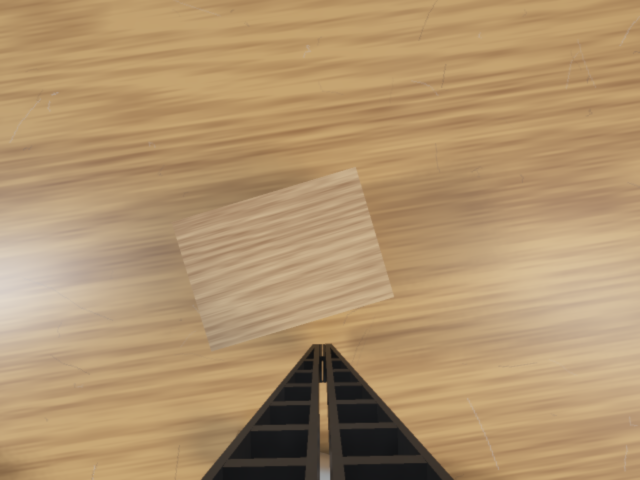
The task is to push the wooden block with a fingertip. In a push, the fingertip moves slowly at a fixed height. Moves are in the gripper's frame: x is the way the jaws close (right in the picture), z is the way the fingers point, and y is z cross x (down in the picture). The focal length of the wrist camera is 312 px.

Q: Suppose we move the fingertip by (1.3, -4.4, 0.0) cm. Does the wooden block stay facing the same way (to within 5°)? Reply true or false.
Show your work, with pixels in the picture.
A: The push goes from (322, 355) to (345, 272).
In the picture, it goes mostly up.
The center of mass is at (289, 255).
The push's line passes right of the center of mass.
Pushing up, right of the center of mass, turns it counterclockwise.
Answer: false
